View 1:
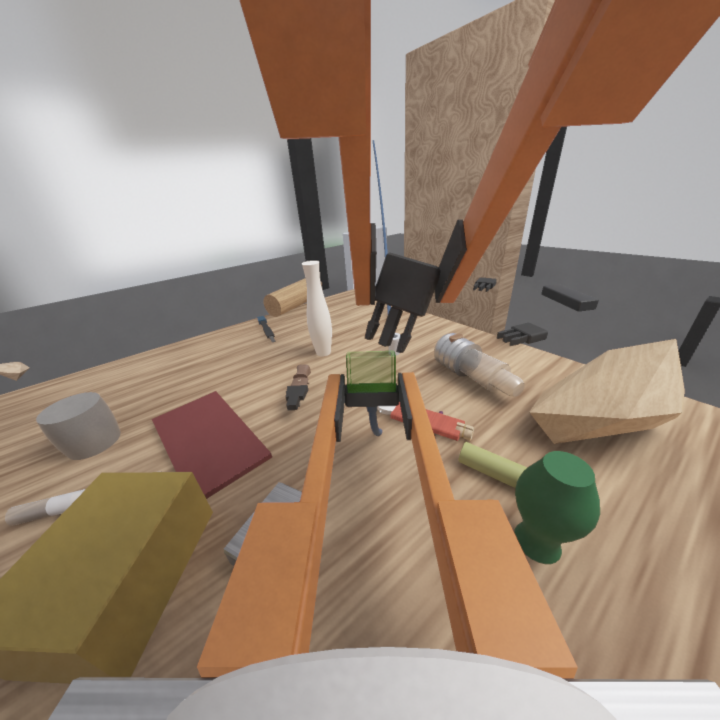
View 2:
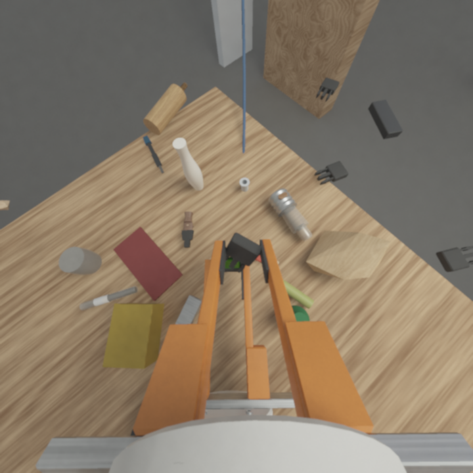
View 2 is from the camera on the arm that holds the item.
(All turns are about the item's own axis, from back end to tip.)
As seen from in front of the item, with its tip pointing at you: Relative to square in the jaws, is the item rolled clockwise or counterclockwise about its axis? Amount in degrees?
Counterclockwise, 24°
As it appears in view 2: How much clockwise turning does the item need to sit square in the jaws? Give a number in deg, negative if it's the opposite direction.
-24
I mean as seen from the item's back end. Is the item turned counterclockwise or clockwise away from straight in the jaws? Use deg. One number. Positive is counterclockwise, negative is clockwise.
-24
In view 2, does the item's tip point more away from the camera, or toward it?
Away
